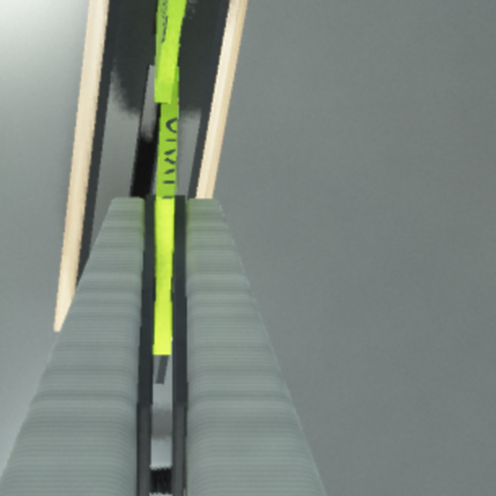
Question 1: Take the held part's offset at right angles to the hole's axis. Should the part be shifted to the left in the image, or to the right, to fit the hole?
It should be shifted to the left.

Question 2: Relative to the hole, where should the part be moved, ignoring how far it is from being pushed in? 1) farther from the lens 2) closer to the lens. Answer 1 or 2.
1

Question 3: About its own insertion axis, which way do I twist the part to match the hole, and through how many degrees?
Clockwise, through 7 degrees.

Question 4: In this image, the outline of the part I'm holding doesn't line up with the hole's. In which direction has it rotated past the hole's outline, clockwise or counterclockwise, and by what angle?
Counterclockwise, 7°.
